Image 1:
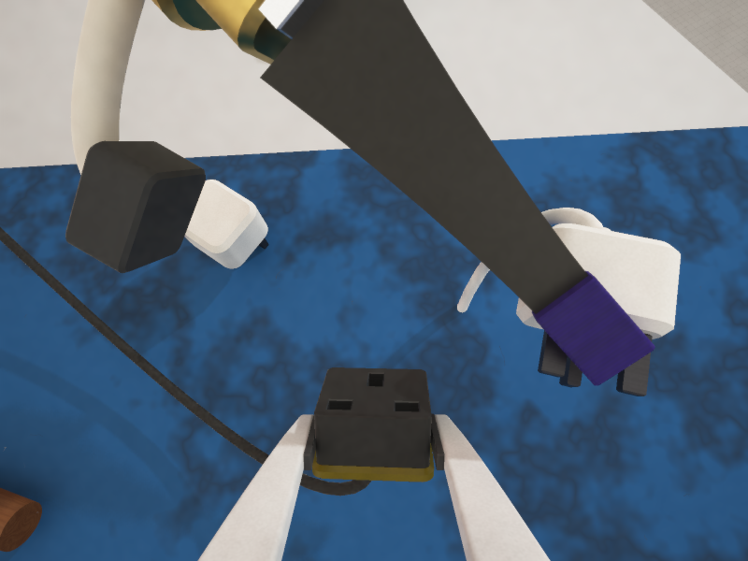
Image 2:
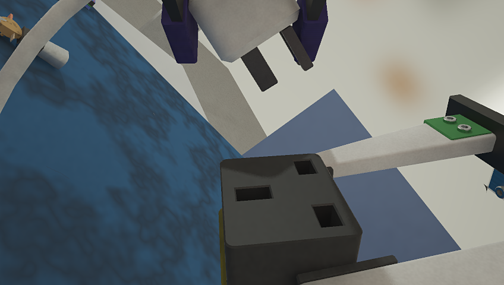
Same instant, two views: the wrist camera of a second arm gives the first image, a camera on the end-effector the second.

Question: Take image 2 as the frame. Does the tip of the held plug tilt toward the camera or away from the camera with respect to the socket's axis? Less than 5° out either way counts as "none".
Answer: toward
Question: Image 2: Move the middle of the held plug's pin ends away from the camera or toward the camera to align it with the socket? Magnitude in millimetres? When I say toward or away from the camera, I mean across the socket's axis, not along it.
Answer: toward, 64 mm
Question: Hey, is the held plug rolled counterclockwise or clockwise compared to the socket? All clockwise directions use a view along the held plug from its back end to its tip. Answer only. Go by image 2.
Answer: clockwise
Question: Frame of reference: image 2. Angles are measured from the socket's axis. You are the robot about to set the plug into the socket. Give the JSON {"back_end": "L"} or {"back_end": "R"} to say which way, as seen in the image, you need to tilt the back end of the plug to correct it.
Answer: {"back_end": "R"}
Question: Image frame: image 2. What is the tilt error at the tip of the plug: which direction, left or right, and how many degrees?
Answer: Right, 32.8°
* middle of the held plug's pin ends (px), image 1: (577, 385)
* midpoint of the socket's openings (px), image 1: (374, 390)
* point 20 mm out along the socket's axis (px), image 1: (374, 337)
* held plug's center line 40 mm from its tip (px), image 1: (594, 262)
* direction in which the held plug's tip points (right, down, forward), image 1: [-0.24, 0.94, -0.23]
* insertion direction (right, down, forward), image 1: [0.00, 0.96, 0.29]
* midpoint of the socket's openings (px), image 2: (280, 190)
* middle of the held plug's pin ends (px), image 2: (285, 77)
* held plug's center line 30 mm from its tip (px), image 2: (247, 13)
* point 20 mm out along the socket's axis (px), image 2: (283, 124)
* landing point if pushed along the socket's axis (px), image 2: (284, 102)
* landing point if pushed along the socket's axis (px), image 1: (573, 418)
